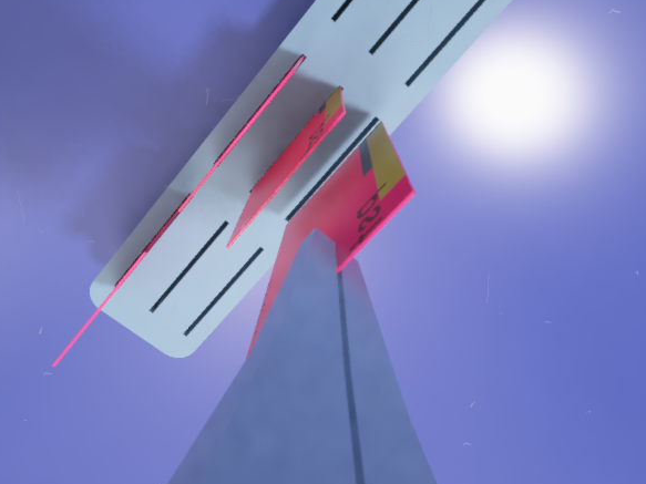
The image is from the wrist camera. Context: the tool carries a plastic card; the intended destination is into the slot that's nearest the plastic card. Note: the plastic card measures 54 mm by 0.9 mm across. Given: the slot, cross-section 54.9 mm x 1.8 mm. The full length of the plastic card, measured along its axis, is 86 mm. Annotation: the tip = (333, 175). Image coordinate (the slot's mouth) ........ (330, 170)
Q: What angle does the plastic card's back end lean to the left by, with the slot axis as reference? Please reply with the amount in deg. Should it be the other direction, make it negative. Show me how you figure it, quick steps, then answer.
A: Tip at (333, 175)
50 mm back along its center line: (329, 222)
If it were straight, that would be at (334, 227)
The difference has a component of 4.4 px to the left
At about 3.58 px/mm, that's 4.4 / 3.58 = 1.2 mm
Its back end leans asin(1.2 / 50) = 1° that way, so its tip points to the right
=> 1
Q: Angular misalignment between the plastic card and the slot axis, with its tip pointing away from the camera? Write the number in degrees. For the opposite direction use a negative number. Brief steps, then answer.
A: If it were straight, the plastic card would be seen about 17° from end-on
It's seen about 15° from end-on
Its back end leans 17 - 15 = 2° nearer to the camera, so its tip points further from the camera
=> 2
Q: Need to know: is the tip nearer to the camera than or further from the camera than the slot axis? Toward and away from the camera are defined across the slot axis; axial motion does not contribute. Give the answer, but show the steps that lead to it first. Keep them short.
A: Tip at (333, 175), slot at (330, 170)
Gap along the axis ≈ 8.8 mm
Pushed straight in, it lands at (332, 168)
Its miss has a component of 2.4 px nearer to the camera
Scale that way ≈ 2.45 px/mm
Offset = 2.4 / 2.45 = 1.0 mm
=> nearer
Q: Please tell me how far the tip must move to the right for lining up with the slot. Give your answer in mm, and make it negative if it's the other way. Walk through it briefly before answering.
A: Tip at (333, 175), slot at (330, 170)
Gap along the axis ≈ 8.8 mm
Pushed straight in, it lands at (332, 168)
Its miss has a component of 2.4 px to the right
Scale that way ≈ 2.55 px/mm
Offset = 2.4 / 2.55 = 0.9 mm
=> -0.9
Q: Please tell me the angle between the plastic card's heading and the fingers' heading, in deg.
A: 2°
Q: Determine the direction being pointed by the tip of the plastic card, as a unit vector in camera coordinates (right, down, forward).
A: [0.05, -0.26, 0.96]
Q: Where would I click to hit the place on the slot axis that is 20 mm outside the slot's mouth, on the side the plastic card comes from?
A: (330, 187)
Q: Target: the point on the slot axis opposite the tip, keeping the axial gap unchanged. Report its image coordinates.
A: (330, 177)
